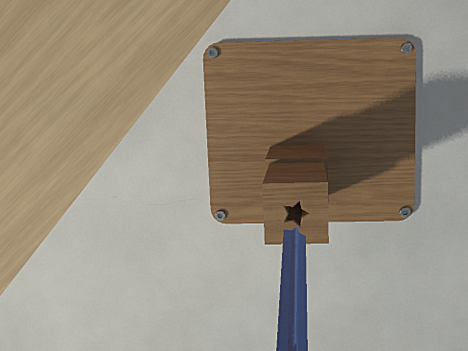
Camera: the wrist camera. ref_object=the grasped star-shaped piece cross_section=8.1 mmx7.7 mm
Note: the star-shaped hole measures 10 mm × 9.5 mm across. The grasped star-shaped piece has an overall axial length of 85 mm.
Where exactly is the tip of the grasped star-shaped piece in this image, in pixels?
[293, 235]
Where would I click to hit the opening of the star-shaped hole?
[295, 213]
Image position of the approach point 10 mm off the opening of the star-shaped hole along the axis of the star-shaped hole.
[295, 222]
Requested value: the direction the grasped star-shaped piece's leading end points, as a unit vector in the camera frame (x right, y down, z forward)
[0.01, -0.38, 0.92]
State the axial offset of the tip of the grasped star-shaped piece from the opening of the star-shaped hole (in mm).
19
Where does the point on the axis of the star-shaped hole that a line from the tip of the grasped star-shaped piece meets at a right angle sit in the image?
[295, 231]
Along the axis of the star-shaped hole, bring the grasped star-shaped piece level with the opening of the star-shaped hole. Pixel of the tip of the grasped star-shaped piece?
[294, 217]
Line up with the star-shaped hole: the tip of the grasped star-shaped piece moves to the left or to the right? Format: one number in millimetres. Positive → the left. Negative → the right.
0
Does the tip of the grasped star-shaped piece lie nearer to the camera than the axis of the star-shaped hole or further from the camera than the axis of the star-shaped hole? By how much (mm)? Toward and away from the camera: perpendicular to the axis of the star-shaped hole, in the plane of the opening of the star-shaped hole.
1 mm further
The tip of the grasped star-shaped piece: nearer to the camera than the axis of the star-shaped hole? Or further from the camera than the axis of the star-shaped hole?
Further
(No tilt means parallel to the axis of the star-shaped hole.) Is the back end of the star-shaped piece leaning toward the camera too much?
No
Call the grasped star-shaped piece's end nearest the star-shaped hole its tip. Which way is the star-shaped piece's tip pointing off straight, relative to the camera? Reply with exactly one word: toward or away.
toward
